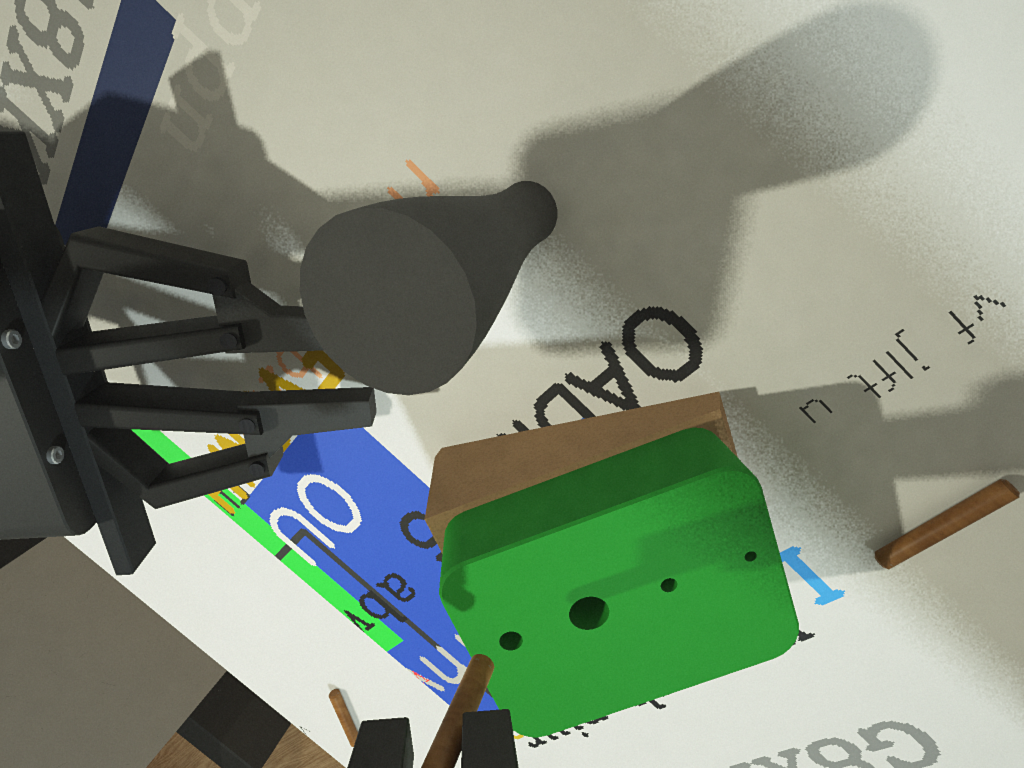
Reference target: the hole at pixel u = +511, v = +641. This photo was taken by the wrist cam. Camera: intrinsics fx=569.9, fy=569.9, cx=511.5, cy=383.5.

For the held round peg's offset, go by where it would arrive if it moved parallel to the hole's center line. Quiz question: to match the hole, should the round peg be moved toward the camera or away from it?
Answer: Away from it
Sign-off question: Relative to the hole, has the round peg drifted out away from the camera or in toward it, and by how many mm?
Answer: In toward the camera, 5.7 mm
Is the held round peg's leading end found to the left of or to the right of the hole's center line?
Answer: left
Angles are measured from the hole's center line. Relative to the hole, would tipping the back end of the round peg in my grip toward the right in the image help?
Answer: Yes
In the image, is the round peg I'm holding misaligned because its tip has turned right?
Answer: Yes
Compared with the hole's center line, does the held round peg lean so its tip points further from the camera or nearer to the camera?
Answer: further
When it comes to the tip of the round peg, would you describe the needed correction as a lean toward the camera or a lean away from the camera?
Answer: Toward
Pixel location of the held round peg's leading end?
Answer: (483, 661)
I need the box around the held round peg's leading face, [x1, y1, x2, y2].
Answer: [474, 654, 492, 669]
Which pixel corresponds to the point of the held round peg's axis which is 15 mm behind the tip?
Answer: (459, 718)
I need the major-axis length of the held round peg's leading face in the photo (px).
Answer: 18
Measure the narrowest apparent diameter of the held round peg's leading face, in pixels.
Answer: 14
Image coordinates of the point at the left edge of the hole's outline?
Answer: (499, 641)
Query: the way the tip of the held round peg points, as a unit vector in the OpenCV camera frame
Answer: [0.27, -0.29, 0.92]
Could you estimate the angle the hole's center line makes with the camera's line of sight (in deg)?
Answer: 43
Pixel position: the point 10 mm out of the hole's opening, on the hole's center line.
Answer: (513, 674)
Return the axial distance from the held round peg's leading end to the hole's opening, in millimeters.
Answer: 11.7
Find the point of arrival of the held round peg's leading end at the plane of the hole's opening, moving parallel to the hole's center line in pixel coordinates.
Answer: (483, 623)
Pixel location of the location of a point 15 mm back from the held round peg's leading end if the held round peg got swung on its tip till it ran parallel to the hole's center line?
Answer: (483, 722)
